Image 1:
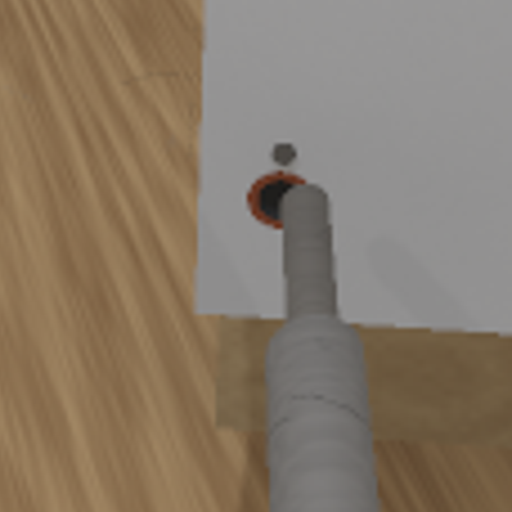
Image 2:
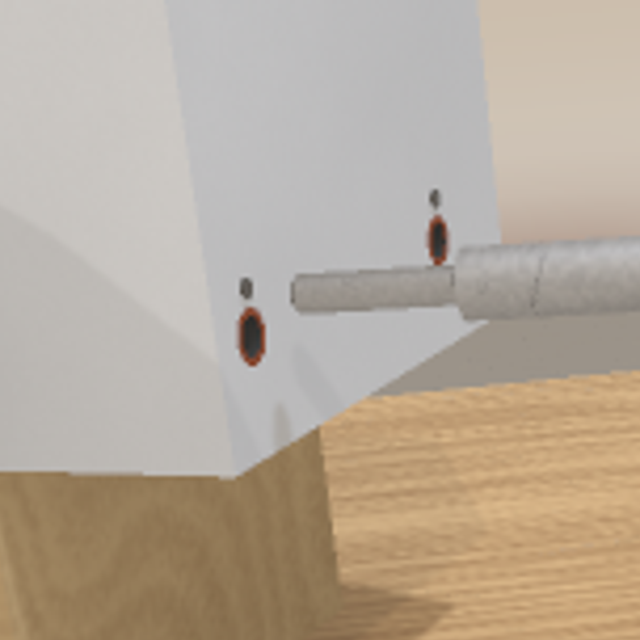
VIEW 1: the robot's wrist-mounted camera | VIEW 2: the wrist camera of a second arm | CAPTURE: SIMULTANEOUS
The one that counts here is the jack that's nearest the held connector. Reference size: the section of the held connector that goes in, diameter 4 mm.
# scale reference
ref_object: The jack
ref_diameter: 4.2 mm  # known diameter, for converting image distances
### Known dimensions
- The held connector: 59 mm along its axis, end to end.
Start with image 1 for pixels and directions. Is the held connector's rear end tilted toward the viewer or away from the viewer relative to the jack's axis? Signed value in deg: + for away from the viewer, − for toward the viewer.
-2.1
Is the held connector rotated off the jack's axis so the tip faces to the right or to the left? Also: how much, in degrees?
6.8 deg left
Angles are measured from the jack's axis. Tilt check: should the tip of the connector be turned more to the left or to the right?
right
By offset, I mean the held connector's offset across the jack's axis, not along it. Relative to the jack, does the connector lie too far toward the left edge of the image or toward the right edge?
It lies too far toward the right edge.
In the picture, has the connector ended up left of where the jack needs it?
No
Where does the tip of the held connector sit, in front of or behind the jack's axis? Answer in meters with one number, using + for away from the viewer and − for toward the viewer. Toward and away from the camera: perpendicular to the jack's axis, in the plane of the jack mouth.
-0.0039
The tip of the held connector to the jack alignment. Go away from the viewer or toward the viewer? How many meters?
0.0039 m away
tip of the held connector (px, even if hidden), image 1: (304, 199)
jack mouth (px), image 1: (281, 200)
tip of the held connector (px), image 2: (294, 294)
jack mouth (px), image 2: (251, 336)
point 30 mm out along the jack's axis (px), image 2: (525, 338)
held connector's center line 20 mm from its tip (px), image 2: (484, 283)
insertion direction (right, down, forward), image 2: [-0.94, -0.06, 0.33]
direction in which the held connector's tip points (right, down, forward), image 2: [-0.97, 0.01, 0.24]
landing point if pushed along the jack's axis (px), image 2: (256, 294)
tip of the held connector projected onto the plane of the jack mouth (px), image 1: (309, 165)
